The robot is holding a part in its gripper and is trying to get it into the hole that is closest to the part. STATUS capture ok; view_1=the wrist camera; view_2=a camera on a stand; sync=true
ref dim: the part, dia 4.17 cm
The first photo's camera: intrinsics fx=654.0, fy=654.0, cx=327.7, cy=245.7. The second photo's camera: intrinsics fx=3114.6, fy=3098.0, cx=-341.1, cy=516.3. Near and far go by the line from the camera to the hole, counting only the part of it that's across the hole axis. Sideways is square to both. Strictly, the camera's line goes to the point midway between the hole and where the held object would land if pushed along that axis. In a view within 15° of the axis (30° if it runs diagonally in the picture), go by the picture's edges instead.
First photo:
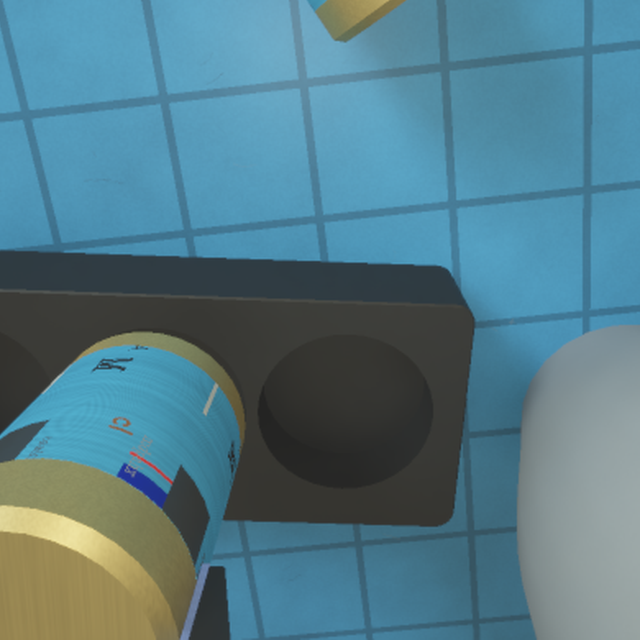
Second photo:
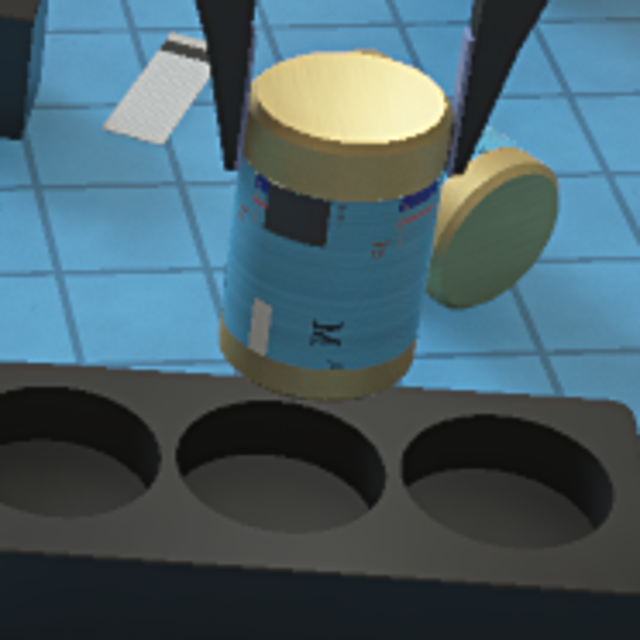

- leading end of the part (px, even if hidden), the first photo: (152, 418)
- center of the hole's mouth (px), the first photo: (157, 408)
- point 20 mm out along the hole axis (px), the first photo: (136, 455)
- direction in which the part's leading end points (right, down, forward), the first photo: [0.02, -0.23, 0.97]
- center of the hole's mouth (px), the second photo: (280, 465)
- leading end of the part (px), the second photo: (314, 352)
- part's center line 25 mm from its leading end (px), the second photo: (328, 254)
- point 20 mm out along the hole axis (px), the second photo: (293, 393)
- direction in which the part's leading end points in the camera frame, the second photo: [0.01, 0.80, 0.60]
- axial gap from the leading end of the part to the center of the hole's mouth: 23 mm
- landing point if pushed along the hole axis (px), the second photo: (299, 433)
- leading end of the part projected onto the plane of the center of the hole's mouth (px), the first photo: (174, 368)
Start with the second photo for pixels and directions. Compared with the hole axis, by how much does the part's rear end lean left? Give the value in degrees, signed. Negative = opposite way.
2
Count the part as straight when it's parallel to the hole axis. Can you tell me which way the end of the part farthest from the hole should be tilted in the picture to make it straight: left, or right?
Right
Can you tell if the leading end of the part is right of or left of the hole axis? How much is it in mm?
3 mm right
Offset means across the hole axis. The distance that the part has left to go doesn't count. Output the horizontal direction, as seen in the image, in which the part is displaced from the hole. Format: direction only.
right
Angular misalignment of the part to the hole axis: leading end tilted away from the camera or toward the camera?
toward
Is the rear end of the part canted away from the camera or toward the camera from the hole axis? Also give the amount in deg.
4° away
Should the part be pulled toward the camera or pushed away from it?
pulled
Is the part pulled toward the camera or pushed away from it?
pushed
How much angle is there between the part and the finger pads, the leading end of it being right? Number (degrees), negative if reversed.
0
